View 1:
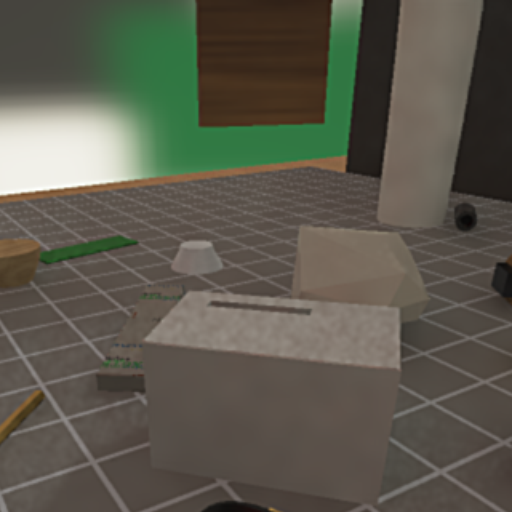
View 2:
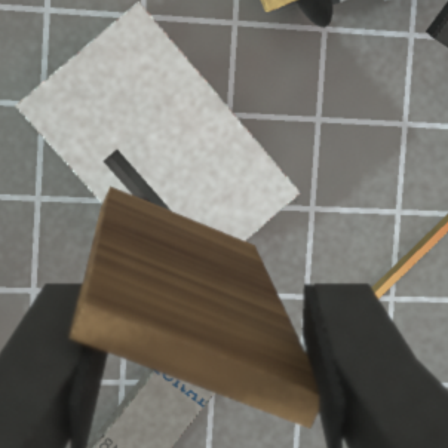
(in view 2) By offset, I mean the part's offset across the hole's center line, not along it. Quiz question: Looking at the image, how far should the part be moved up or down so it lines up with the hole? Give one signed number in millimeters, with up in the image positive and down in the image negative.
-4.4 mm

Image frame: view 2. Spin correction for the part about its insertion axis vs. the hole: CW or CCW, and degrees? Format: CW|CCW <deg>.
CW 26

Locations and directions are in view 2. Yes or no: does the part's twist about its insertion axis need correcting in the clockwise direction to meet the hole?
Yes

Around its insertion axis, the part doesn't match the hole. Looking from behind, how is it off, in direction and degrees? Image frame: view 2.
Counter-clockwise by 26°

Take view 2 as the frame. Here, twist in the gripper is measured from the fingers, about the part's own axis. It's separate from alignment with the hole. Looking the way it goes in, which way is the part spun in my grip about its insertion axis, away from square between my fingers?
Clockwise

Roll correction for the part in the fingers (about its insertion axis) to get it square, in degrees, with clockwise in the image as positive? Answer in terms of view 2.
-24°

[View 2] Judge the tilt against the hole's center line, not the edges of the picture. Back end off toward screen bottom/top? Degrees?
Toward screen bottom, 3°

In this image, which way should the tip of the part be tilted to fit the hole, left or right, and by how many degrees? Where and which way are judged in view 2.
Left, 2 degrees

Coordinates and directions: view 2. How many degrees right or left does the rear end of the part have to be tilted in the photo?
2° right.

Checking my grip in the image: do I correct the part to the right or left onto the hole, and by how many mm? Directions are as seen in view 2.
Left, 4.5 mm

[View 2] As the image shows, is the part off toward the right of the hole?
Yes
